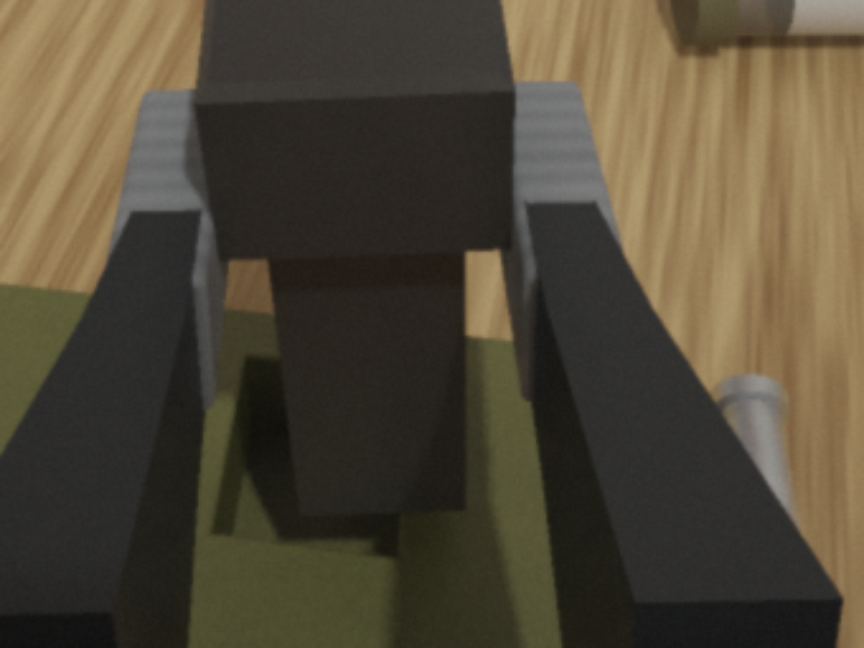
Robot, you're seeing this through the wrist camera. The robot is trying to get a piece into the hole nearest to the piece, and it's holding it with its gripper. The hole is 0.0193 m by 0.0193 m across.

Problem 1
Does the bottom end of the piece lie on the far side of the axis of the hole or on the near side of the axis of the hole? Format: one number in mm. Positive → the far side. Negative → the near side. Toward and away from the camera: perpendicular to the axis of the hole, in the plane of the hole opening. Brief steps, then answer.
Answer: Lower end at [380, 429], hole at [316, 449]
Gap along the axis ≈ 3.4 mm
Pushed straight in, it lands at [380, 447]
Its miss has a component of 1.4 px to the far side
Scale that way ≈ 9.38 px/mm
Offset = 1.4 / 9.38 = 0.1 mm
Final answer: +0.1

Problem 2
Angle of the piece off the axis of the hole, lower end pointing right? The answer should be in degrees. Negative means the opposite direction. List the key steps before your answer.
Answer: Lower end at [380, 429]
50 mm back along its center line: [359, 111]
If it were straight, that would be at [384, 112]
The difference has a component of 24.4 px left
At about 11.5 px/mm, that's 24.4 / 11.5 = 2.1 mm
Its tail end leans asin(2.1 / 50) = 2° that way, so its lower end points right
Final answer: +2

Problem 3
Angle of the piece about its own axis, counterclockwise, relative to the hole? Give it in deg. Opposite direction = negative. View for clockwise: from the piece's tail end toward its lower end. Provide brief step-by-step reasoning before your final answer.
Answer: Across its lower end, its midline runs from [301, 432] to [459, 426]
Matched to the hole, that would run from [302, 422] to [459, 437]
So it's rolled about 8° counterclockwise
Final answer: +8

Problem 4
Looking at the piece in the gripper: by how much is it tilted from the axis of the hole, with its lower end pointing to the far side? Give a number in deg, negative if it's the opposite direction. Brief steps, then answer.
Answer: If it were straight, the piece would be seen about 29° from end-on
It's seen about 29° from end-on
Its tail end leans 29 - 29 = 0°
Final answer: 0

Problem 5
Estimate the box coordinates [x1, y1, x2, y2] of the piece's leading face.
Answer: [300, 351, 466, 515]
